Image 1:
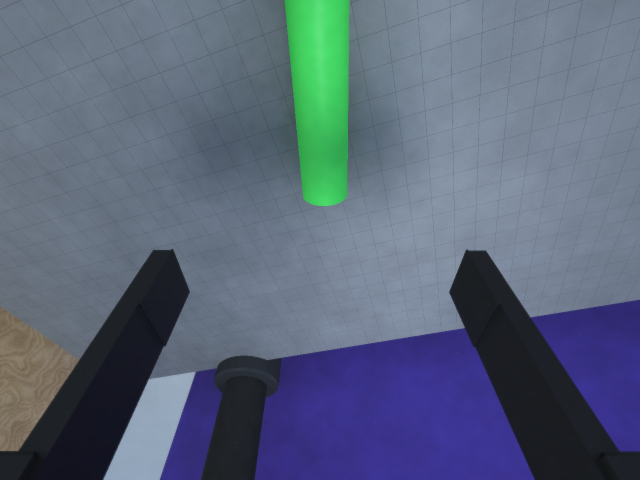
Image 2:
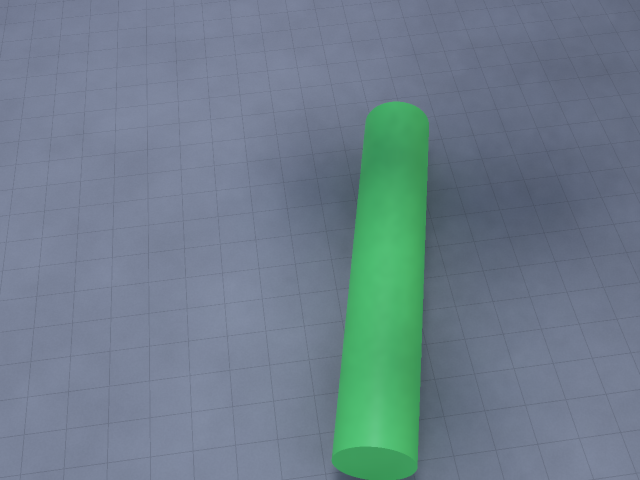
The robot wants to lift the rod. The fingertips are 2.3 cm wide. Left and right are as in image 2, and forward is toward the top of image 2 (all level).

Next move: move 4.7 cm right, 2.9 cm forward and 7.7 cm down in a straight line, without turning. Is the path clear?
Yes.
